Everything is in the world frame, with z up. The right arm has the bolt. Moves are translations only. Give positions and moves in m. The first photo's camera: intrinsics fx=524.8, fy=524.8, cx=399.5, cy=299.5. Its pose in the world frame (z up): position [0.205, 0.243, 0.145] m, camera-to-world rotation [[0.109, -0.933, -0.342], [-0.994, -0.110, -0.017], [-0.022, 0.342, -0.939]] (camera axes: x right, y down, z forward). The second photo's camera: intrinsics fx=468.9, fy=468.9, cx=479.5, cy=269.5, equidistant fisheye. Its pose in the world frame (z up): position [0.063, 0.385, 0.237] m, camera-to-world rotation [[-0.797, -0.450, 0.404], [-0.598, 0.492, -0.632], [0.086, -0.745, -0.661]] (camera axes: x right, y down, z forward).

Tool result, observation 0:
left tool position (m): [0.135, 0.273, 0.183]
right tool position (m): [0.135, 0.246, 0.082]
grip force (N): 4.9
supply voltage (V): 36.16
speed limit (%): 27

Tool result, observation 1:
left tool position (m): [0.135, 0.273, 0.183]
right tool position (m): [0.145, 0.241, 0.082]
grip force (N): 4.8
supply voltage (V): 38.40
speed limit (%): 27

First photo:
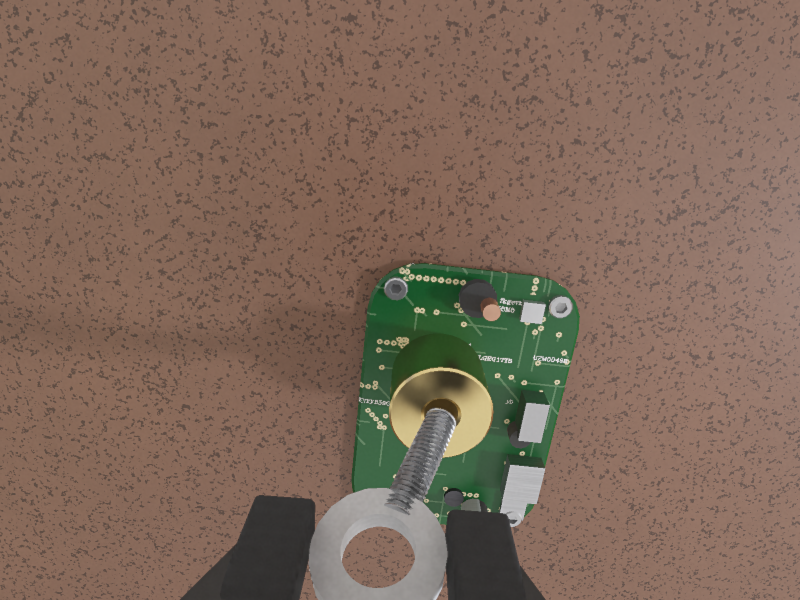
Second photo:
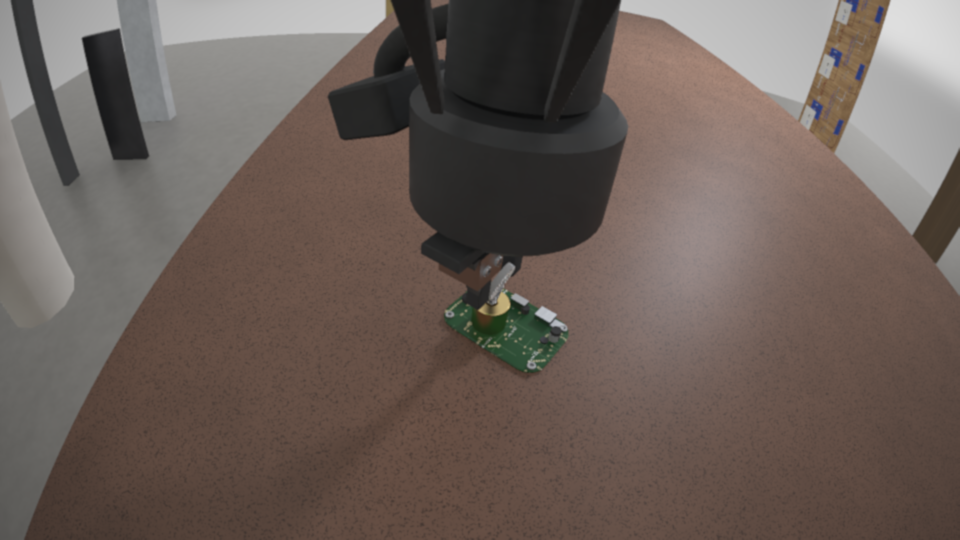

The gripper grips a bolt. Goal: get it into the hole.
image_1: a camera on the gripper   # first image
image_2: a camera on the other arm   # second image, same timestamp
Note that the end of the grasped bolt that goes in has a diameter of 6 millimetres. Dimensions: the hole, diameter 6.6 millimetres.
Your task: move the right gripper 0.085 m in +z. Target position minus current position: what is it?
[0.000, 0.000, 0.085]
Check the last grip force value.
4.8 N
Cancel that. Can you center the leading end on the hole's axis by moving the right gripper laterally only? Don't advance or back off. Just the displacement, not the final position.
[0.000, 0.000, 0.000]
